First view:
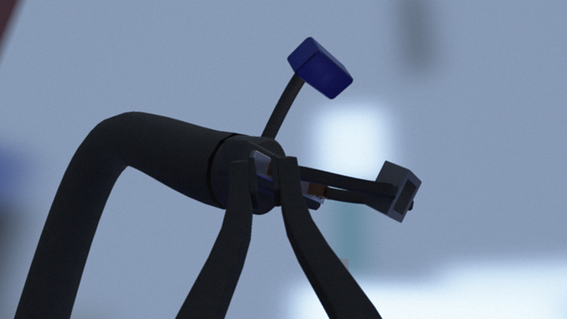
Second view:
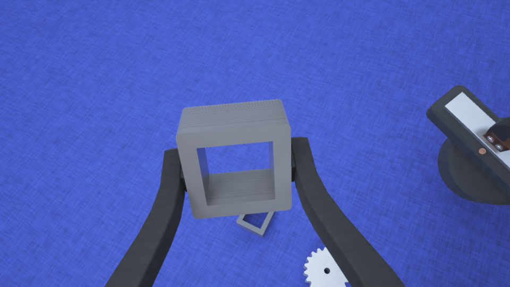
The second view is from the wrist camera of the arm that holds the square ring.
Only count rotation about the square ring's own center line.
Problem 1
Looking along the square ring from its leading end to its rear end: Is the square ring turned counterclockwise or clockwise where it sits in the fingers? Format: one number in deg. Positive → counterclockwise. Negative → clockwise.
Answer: 0
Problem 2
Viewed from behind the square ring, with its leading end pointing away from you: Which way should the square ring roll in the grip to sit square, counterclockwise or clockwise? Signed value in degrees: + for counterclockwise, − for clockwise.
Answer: 0
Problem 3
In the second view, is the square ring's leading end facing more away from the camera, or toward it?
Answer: away
